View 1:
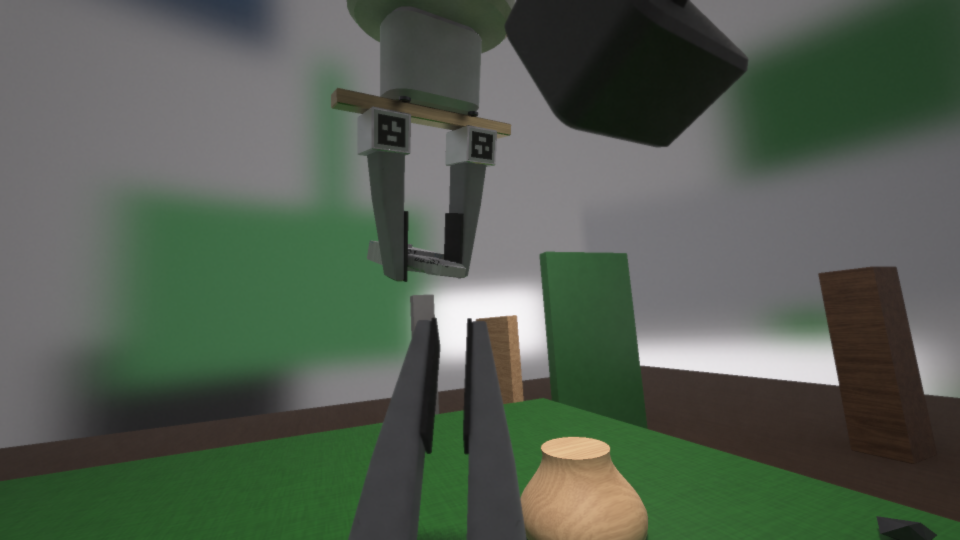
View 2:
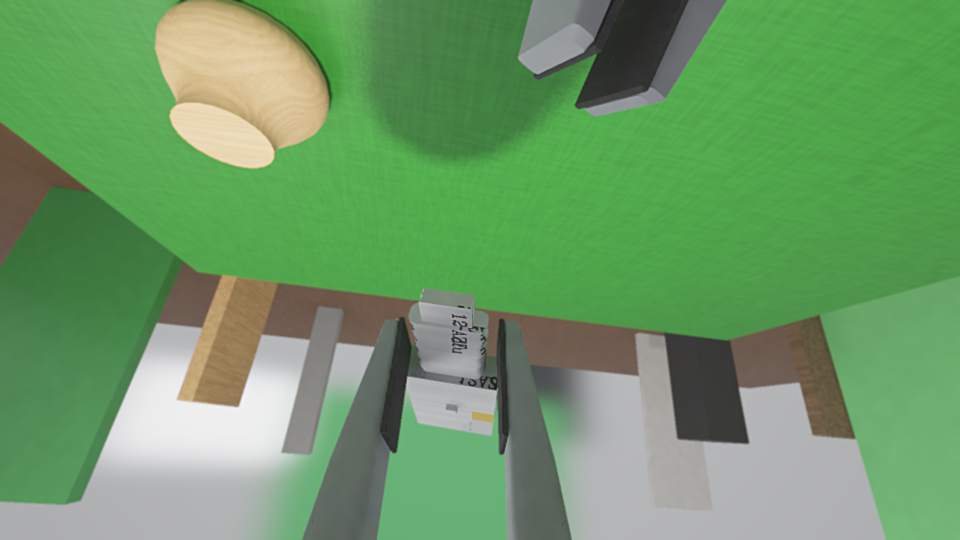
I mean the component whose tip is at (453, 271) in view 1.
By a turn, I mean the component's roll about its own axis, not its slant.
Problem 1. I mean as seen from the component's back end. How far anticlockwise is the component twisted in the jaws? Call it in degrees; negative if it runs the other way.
+9

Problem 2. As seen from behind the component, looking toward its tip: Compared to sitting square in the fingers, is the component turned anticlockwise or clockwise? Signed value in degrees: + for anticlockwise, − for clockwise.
+9

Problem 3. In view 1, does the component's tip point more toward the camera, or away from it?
toward
